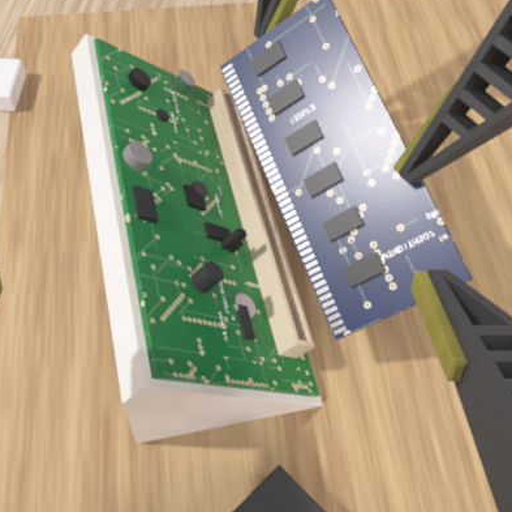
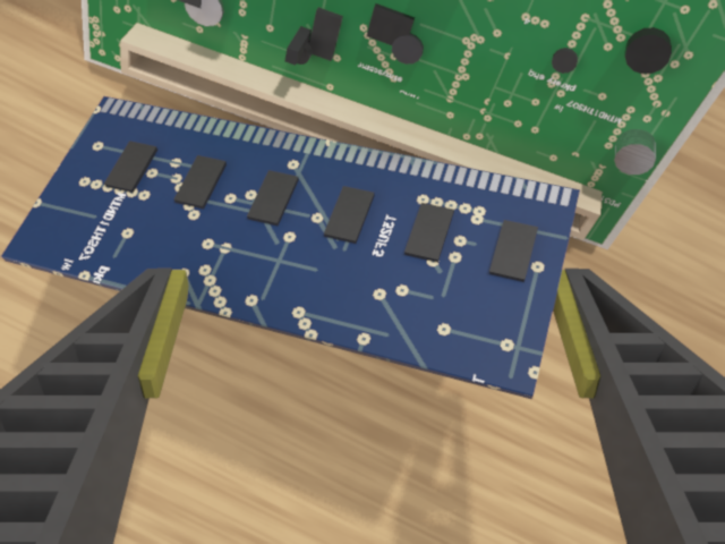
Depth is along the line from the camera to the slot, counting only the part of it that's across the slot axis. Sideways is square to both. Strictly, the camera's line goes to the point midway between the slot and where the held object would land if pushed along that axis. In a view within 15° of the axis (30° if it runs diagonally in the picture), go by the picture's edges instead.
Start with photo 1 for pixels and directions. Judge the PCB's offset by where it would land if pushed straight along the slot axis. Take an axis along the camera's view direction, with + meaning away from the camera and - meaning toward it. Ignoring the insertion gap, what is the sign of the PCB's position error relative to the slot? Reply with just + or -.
-
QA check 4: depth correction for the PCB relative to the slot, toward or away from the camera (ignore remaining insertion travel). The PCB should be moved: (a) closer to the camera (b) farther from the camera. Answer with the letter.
b
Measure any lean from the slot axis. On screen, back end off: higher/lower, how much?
Lower, 9.2°
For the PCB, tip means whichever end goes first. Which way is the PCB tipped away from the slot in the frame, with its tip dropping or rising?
rising
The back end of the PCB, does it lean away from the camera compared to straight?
Yes
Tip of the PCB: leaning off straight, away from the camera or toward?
Toward
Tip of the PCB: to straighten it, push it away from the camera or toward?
Away
